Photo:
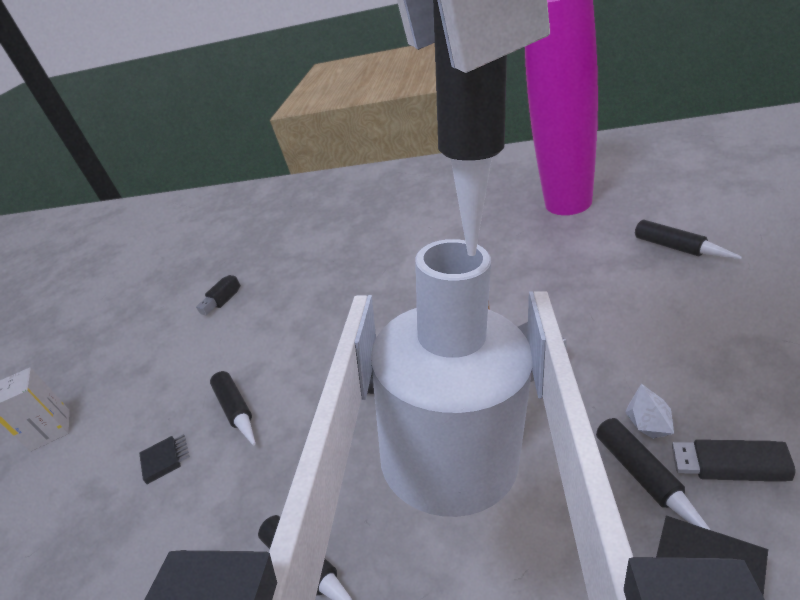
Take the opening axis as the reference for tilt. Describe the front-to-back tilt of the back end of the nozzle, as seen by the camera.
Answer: Leaning away from the camera
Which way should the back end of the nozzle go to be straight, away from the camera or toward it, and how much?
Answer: Toward the camera, 6 degrees.
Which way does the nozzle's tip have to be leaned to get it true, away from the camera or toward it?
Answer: Away
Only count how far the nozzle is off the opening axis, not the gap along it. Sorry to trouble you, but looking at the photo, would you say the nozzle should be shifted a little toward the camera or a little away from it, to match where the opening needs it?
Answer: away
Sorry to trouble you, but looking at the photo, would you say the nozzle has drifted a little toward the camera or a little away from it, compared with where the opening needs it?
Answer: toward
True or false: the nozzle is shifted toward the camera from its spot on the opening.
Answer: True
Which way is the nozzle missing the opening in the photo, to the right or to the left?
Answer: It's missing it to the right.
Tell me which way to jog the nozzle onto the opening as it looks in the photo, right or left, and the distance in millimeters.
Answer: Left, 4.1 millimeters
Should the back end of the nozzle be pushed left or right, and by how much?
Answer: Right, 2°
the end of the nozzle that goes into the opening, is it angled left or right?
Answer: right
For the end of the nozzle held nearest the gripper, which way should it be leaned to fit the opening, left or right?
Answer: right
